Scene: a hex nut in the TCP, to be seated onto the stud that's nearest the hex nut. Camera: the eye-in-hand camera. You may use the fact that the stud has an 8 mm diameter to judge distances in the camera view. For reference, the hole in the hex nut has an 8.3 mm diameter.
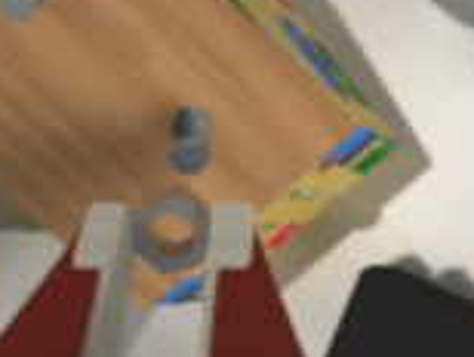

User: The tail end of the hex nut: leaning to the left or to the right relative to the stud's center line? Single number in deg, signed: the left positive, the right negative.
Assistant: -1
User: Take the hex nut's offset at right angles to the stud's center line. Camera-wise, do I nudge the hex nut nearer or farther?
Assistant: nearer
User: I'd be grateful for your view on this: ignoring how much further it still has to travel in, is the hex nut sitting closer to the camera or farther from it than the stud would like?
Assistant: farther
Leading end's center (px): (173, 220)
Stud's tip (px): (188, 158)
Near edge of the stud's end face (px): (190, 139)
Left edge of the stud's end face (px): (168, 155)
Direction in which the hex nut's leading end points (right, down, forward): [-0.07, -0.40, 0.91]
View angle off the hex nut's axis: 23 degrees
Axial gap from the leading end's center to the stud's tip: 17.6 mm
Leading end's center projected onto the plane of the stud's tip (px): (178, 177)
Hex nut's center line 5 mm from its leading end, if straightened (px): (171, 234)
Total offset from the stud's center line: 4.6 mm
